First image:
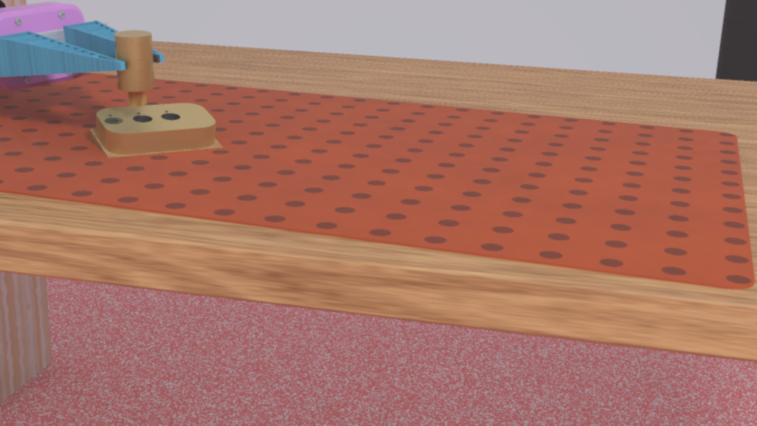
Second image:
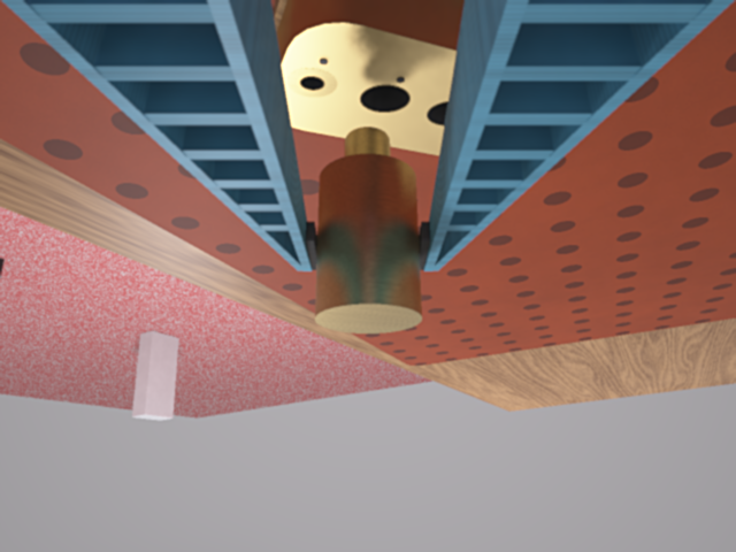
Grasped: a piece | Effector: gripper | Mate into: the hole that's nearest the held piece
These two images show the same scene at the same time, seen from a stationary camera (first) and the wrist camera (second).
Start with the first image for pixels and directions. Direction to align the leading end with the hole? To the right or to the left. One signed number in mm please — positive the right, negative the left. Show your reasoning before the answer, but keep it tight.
Leading end at (137, 104), hole at (142, 118)
Gap along the axis ≈ 10.8 mm
Pushed straight in, it lands at (137, 120)
Its miss has a component of 5.1 px to the left
Scale that way ≈ 1.57 px/mm
Offset = 5.1 / 1.57 = 3.2 mm
Answer: 3.2
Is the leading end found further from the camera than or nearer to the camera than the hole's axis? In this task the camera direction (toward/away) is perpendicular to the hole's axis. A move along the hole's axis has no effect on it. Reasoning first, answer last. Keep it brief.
The first image: leading end at (137, 104), hole at (142, 118)
The second image: leading end at (367, 139), hole at (385, 99)
Let g be the gap along the axis, d the offset away from the first image's camera, and s the offset to the right in the first image
s ≈ -3.2 mm
In the first image it looks 8.9 mm out along the axis: 0.93 g + 0.37 d = 8.9
In the second image it looks 9.4 mm out along the axis: 0.85 g - 0.4 d + 0.33 s = 9.4
Solving: g = 10.8 mm, d = -3.1 mm
Answer: Nearer
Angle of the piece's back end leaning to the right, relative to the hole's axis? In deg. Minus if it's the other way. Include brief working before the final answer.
Leading end at (137, 104)
30 mm back along its center line: (134, 58)
If it were straight, that would be at (138, 60)
The difference has a component of 3.4 px to the left
At about 1.62 px/mm, that's 3.4 / 1.62 = 2.1 mm
Its back end leans asin(2.1 / 30) = 4° that way, so its leading end points to the right
Answer: -4
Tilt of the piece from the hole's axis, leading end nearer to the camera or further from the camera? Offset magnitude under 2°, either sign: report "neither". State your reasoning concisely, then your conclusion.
If it were straight, the piece would be seen about 69° from end-on
It's seen about 75° from end-on
Its back end leans 75 - 69 = 6° further from the camera, so its leading end points nearer to the camera
Answer: Nearer
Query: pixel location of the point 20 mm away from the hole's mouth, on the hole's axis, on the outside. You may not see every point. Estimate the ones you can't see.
(142, 89)
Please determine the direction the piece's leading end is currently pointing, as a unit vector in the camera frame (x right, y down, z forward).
[-0.02, 0.93, 0.36]
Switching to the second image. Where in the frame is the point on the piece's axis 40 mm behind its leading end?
(368, 293)
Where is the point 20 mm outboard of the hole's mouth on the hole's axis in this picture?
(385, 173)
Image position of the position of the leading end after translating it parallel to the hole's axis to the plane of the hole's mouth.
(367, 100)
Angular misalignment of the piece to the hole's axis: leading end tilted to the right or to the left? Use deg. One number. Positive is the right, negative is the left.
0
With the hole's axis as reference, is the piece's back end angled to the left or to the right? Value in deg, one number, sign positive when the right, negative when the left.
0
